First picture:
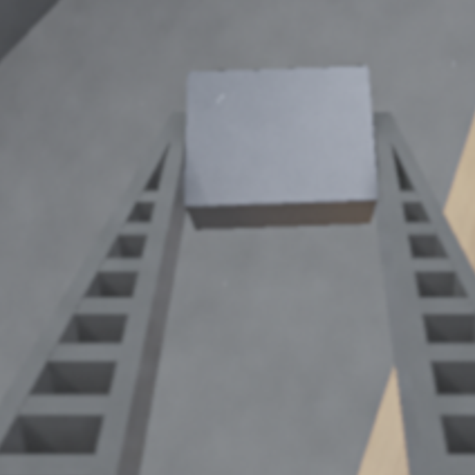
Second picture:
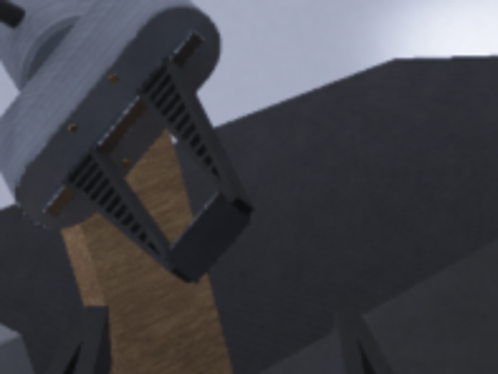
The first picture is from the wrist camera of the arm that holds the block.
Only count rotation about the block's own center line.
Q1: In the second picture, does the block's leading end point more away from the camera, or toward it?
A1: toward
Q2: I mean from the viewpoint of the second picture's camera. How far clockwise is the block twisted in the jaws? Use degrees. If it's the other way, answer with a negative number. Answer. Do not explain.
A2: 0
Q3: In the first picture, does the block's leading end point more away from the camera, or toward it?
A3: away
